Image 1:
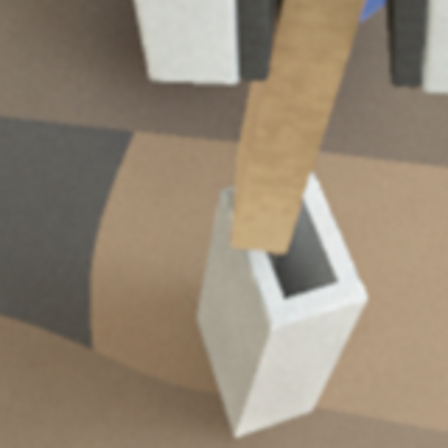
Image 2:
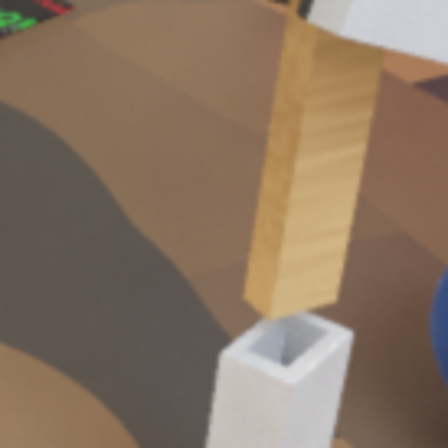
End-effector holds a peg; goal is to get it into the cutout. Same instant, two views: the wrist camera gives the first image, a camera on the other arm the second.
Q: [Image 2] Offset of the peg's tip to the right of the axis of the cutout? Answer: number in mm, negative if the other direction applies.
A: -1
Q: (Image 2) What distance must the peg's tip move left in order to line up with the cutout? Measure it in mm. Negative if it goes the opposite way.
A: -1
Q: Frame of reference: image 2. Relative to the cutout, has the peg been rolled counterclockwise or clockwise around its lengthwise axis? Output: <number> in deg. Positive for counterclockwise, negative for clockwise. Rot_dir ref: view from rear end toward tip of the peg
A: -23.8
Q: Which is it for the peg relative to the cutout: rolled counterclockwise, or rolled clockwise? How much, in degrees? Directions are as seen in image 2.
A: clockwise, 23.8 deg
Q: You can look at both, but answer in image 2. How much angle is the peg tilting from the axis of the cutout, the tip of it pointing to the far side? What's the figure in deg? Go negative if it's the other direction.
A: 0.0
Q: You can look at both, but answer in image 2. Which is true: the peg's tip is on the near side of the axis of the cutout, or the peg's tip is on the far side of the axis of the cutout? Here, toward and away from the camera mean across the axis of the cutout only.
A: far side
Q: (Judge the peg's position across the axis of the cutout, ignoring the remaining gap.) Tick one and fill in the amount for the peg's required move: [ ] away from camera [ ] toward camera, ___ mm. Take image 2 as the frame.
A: Toward camera, 5 mm
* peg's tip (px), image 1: (260, 202)
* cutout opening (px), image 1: (291, 241)
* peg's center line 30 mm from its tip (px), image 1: (298, 49)
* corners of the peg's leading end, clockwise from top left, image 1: (237, 153), (289, 159), (285, 254), (230, 247)
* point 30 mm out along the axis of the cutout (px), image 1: (337, 98)
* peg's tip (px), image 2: (289, 299)
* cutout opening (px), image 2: (288, 340)
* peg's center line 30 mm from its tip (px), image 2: (327, 85)
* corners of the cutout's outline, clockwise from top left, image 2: (245, 349), (289, 313), (330, 331), (287, 368)
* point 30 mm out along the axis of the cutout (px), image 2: (325, 128)
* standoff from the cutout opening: 3 mm
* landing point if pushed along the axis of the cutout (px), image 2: (286, 321)
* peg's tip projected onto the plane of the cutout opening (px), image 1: (257, 215)
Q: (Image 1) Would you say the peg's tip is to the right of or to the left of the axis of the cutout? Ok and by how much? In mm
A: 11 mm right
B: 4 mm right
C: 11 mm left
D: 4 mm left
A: D
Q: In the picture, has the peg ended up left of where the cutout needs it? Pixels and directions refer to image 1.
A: Yes
